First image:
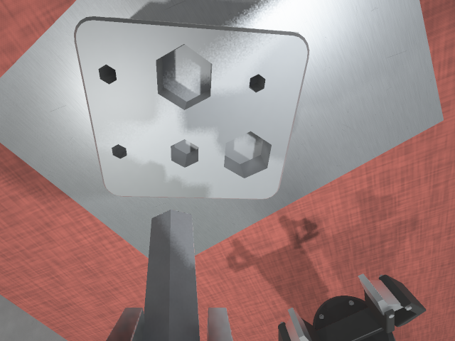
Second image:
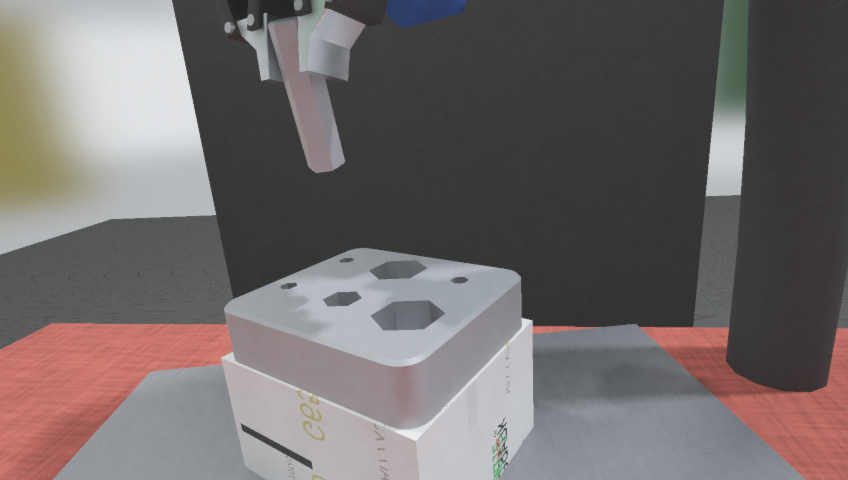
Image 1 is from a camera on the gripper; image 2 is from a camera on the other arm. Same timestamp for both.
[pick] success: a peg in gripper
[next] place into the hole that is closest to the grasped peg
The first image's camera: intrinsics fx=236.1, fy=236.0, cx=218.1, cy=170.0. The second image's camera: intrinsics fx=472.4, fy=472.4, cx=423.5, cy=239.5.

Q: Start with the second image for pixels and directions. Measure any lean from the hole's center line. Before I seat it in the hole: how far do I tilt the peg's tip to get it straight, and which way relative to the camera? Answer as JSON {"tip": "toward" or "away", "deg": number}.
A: {"tip": "toward", "deg": 14.0}

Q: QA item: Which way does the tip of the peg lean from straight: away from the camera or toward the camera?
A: The tip leans 14.0° away from the camera.

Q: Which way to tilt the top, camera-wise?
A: Away from the camera.

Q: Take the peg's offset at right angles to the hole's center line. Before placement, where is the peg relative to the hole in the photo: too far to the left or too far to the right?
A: It's too far to the right.

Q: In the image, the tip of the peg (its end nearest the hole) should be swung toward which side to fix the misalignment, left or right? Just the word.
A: left

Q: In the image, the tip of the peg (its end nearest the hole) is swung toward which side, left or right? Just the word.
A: right

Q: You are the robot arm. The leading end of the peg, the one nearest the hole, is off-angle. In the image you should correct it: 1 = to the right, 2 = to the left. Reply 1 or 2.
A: 2

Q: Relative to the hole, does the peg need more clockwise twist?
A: Yes.

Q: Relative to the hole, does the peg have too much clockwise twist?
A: No.

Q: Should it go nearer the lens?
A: Yes

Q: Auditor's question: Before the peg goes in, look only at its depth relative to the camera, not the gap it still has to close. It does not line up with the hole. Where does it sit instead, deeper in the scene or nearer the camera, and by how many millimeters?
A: Deeper in the scene, 1.2 mm
